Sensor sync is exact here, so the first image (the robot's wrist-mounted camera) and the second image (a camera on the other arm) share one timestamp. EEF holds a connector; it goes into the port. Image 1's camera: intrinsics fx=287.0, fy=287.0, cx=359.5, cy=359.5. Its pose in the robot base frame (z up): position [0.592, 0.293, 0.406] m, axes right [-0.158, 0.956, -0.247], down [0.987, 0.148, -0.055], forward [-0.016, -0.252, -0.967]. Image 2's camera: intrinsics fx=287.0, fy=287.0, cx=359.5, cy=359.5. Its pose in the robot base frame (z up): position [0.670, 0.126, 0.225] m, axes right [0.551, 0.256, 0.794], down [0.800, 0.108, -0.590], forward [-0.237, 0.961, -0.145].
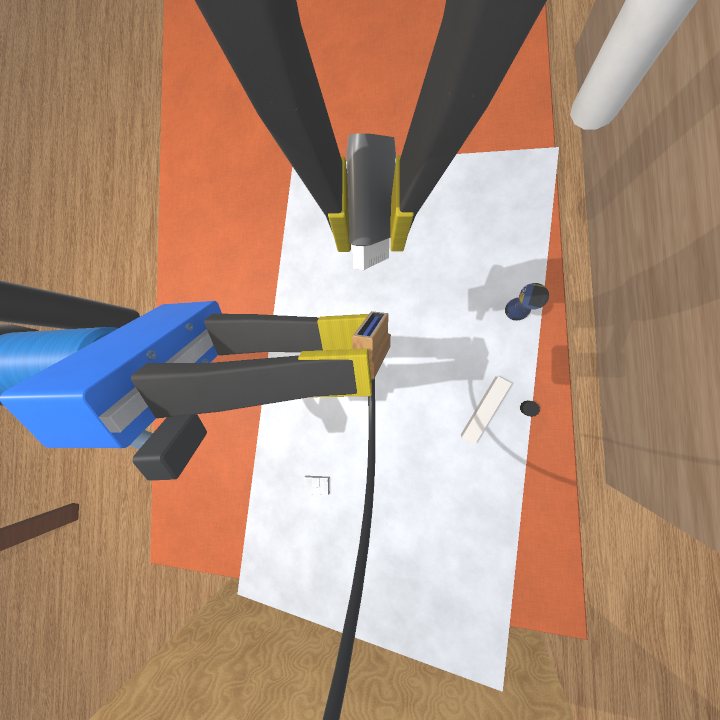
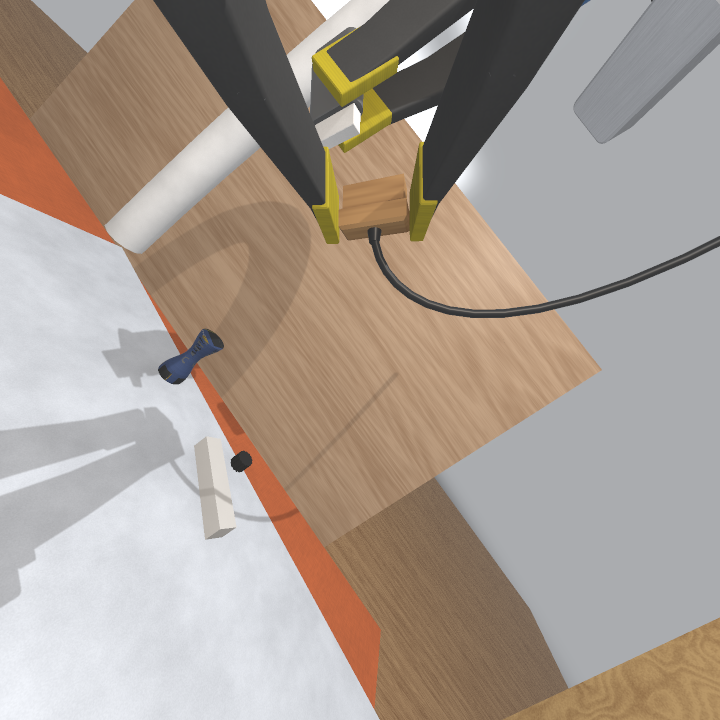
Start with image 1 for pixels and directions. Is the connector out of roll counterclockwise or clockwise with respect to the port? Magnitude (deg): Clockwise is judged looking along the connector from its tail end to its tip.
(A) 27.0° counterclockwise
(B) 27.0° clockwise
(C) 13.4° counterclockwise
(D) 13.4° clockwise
D
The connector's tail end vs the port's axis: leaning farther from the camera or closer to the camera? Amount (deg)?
0.0°
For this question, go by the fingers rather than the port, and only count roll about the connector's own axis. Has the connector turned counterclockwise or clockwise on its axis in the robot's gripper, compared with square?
clockwise
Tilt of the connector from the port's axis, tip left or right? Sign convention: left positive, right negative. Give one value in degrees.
0.0
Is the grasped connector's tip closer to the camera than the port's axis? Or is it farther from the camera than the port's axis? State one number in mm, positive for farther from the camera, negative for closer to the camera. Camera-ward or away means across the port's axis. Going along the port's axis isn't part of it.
21
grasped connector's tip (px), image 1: (371, 263)
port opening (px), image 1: (371, 323)
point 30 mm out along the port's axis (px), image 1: (371, 264)
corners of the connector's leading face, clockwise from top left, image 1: (353, 268), (379, 256), (389, 258), (363, 270)
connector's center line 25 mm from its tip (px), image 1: (372, 210)
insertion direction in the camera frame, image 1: [0.02, 0.83, 0.55]
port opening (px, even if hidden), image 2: (375, 186)
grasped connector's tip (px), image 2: (334, 140)
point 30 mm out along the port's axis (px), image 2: (375, 132)
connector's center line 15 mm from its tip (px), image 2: (335, 114)
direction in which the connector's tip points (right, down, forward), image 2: [-0.02, 0.99, -0.11]
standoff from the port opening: 25 mm
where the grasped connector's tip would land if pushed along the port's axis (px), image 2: (333, 185)
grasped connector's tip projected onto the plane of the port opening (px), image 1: (371, 307)
